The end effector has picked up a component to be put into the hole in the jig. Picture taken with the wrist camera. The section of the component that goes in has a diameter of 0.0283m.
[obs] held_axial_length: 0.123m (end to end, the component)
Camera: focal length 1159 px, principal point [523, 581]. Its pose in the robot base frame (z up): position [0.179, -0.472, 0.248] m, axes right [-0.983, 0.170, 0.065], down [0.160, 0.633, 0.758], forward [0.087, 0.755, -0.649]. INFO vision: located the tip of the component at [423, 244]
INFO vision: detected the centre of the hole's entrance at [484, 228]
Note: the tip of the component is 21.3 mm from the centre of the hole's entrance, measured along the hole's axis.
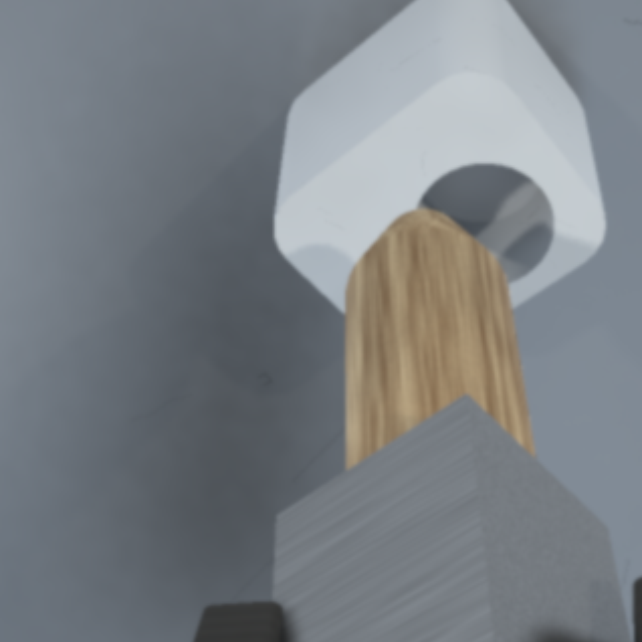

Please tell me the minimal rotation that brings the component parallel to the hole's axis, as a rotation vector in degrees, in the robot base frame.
[1, 2, 0]

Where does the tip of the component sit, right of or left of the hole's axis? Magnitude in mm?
left, 11.8 mm

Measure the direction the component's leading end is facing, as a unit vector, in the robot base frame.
[0.04, -0.01, -1.00]

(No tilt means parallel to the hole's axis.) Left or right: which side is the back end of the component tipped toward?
Right

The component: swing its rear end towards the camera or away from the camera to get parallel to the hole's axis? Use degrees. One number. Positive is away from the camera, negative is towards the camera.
-0.3

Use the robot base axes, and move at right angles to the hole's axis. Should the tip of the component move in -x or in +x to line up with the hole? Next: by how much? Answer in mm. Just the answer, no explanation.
-x, 9.7 mm

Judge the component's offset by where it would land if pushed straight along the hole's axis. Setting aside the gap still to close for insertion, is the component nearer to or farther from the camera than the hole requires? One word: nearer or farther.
nearer

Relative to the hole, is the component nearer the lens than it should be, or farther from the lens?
Nearer

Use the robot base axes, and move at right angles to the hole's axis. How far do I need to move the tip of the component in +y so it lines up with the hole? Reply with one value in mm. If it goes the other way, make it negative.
12.6
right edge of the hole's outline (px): [554, 226]
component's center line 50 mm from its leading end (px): [438, 429]
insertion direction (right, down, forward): [-0.07, -0.76, 0.65]
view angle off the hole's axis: 32.5 deg
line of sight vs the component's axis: 33.4 deg
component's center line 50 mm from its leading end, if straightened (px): [426, 428]
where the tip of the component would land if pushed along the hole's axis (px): [422, 181]
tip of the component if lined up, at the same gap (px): [489, 291]
